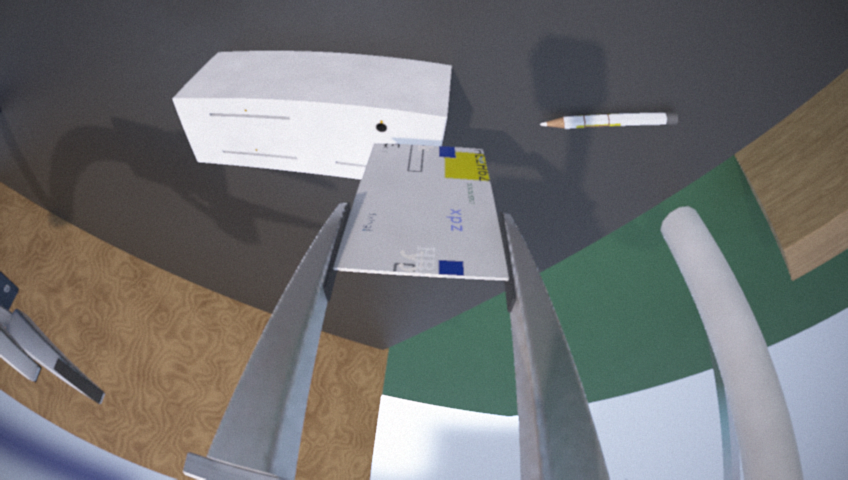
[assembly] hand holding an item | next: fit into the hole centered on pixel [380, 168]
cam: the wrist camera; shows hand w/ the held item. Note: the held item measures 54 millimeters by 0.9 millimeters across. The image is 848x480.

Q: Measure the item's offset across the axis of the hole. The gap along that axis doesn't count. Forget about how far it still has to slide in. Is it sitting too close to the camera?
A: Yes

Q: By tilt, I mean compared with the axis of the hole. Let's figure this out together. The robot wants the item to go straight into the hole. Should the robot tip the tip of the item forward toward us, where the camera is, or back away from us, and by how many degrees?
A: Forward toward us, 14 degrees.

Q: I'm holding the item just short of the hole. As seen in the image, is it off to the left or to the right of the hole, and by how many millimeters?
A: To the right, 23.0 mm

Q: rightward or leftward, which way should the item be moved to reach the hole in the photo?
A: leftward

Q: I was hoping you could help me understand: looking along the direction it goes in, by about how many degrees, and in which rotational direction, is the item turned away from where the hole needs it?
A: 4° counterclockwise
